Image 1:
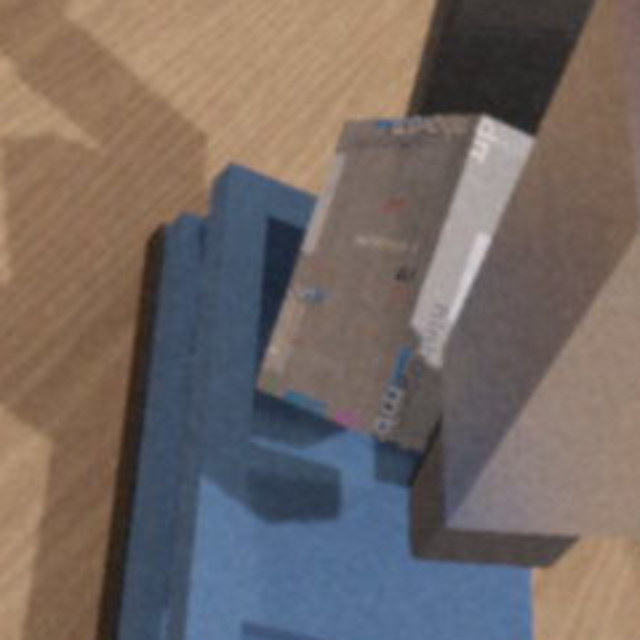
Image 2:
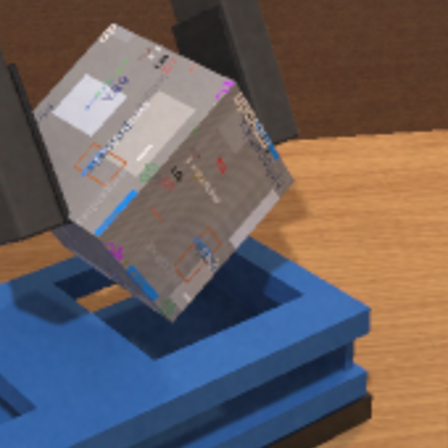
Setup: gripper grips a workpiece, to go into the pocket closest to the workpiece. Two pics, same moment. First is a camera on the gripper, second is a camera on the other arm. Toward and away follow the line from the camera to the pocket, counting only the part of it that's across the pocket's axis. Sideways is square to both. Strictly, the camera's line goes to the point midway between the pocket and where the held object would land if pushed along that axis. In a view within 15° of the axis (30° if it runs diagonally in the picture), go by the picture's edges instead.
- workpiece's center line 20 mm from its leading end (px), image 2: (140, 169)
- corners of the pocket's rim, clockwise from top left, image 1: (267, 214), (464, 291), (466, 507), (249, 441)

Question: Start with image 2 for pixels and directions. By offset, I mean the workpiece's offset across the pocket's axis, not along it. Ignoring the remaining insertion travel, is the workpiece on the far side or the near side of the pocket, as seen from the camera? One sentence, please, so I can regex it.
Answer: It is on the far side.

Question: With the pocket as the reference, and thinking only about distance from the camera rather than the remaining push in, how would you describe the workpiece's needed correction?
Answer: Closer to the camera
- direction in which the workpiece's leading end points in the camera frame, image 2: [0.40, 0.44, 0.80]

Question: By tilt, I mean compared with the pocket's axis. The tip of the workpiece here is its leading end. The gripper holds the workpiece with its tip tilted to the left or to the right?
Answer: The tip is tilted to the right.

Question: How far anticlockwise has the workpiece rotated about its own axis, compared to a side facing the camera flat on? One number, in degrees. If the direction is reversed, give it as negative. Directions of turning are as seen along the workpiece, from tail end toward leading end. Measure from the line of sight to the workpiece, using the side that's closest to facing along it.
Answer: 15
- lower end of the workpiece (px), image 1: (408, 295)
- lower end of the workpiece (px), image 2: (175, 215)
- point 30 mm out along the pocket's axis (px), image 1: (469, 294)
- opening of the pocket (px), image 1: (366, 360)
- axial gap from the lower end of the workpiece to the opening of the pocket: 18.9 mm
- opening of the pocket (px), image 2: (177, 289)

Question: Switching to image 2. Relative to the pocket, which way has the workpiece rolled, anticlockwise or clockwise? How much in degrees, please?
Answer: anticlockwise, 2°
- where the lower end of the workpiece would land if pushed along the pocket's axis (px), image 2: (179, 277)
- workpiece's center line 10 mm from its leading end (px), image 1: (441, 302)
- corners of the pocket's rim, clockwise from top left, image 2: (52, 283), (196, 228), (305, 294), (154, 360)

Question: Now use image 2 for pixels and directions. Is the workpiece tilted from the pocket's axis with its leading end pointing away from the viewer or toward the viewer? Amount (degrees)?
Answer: away, 22°

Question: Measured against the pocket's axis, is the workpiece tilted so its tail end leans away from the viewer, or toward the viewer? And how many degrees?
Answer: toward, 22°
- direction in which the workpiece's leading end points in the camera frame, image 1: [-0.37, -0.22, 0.90]
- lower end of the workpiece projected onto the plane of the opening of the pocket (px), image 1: (347, 336)
